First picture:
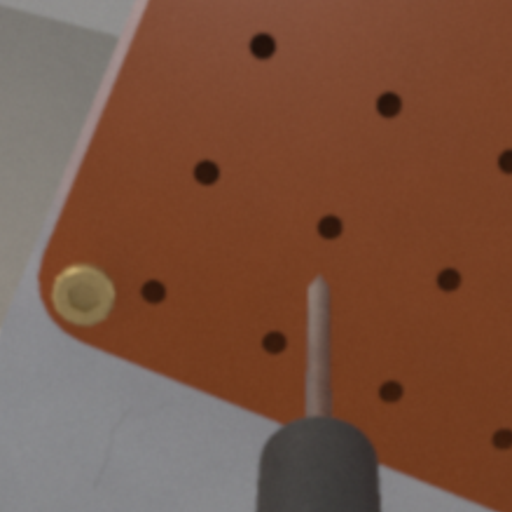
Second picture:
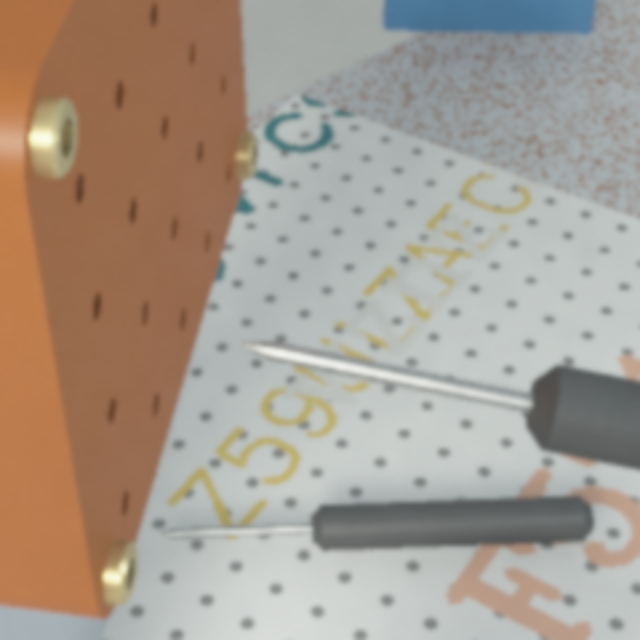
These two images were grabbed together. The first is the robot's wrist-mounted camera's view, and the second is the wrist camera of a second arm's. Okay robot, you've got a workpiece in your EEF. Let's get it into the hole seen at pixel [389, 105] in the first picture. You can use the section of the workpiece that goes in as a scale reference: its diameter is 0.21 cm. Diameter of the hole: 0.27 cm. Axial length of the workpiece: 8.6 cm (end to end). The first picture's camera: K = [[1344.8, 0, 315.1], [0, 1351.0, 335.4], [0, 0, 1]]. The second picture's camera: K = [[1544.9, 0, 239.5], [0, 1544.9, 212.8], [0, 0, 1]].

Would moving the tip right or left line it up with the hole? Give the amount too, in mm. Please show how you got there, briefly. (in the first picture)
Tip at (319, 276), hole at (389, 105)
Gap along the axis ≈ 10.4 mm
Pushed straight in, it lands at (314, 245)
Its miss has a component of 73.5 px left
Scale that way ≈ 9.72 px/mm
Offset = 73.5 / 9.72 = 7.6 mm
So: 7.6 mm right
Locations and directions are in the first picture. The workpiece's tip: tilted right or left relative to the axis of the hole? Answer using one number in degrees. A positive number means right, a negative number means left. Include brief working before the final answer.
Tip at (319, 276)
30 mm back along its center line: (318, 450)
If it were straight, that would be at (339, 397)
The difference has a component of 20.0 px left
At about 12.97 px/mm, that's 20.0 / 12.97 = 1.5 mm
Its back end leans asin(1.5 / 30) = 3° that way, so its tip points right
So: +3
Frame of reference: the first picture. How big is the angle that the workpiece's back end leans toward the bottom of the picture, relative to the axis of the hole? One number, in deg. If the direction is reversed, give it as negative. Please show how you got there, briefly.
Tip at (319, 276)
30 mm back along its center line: (318, 450)
If it were straight, that would be at (339, 397)
The difference has a component of 54.6 px toward the bottom of the picture
At about 11.94 px/mm, that's 54.6 / 11.94 = 4.6 mm
Its back end leans asin(4.6 / 30) = 9° that way, so its tip points toward the top of the picture
So: +9
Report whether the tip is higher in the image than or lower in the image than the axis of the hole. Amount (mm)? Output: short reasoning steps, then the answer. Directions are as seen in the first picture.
Tip at (319, 276), hole at (389, 105)
Gap along the axis ≈ 10.4 mm
Pushed straight in, it lands at (314, 245)
Its miss has a component of 140.0 px toward the bottom of the picture
Scale that way ≈ 9.58 px/mm
Offset = 140.0 / 9.58 = 14.6 mm
So: 14.6 mm lower
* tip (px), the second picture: (243, 344)
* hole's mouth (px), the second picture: (133, 210)
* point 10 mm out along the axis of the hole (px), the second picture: (232, 219)
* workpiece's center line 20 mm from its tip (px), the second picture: (432, 383)
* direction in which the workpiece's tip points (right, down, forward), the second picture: [-0.98, -0.19, 0.06]
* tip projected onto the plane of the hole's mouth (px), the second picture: (145, 334)
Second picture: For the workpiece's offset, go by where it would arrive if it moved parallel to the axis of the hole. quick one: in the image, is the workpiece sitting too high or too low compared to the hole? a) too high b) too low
b
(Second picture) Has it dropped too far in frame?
Yes
